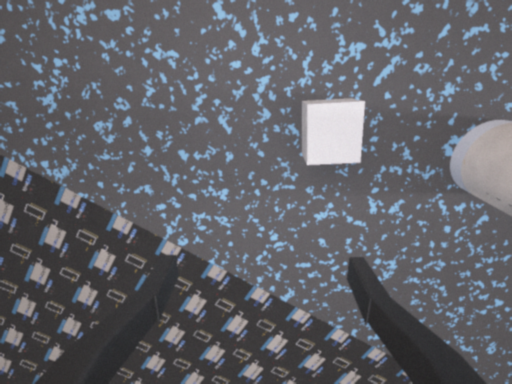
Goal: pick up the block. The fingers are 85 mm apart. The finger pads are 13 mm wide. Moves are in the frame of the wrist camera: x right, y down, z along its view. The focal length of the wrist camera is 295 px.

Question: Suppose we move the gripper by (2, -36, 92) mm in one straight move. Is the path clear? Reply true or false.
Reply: true
